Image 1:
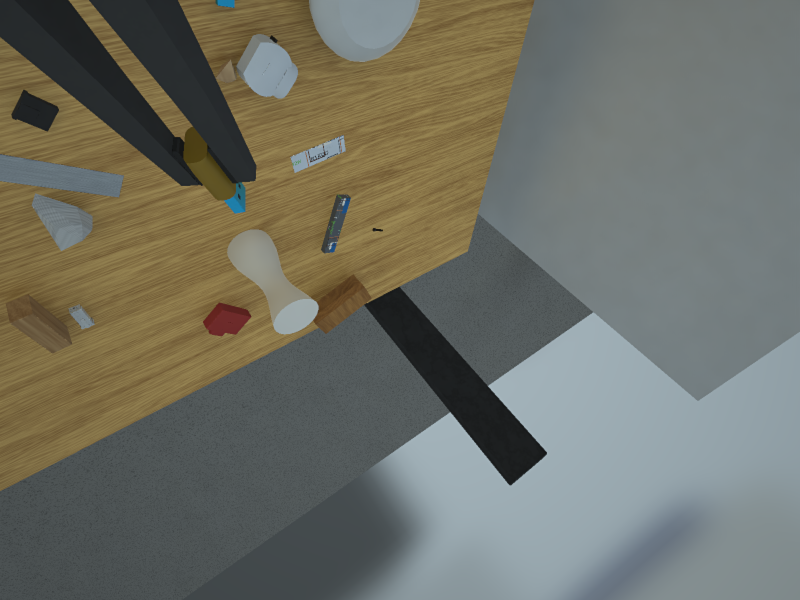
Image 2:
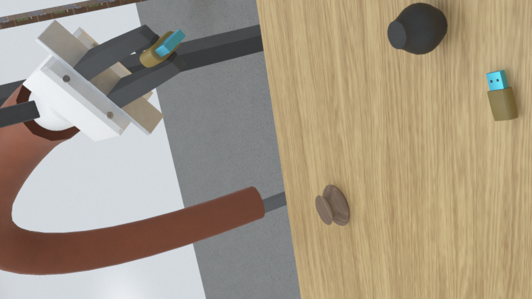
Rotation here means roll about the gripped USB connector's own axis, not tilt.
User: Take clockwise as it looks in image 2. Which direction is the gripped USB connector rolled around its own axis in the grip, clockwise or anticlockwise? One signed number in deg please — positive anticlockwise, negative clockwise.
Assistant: -5

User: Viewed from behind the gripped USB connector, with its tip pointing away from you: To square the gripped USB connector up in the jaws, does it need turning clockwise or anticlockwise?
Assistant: Clockwise
